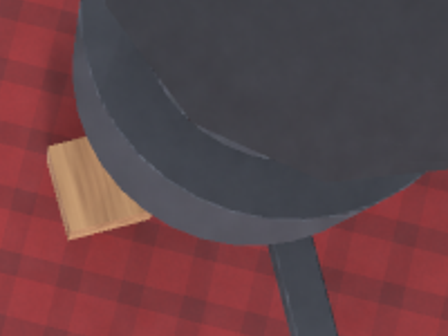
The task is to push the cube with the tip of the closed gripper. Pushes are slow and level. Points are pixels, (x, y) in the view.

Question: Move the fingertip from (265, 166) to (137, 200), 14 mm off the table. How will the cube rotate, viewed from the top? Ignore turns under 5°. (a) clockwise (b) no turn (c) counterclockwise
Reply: a
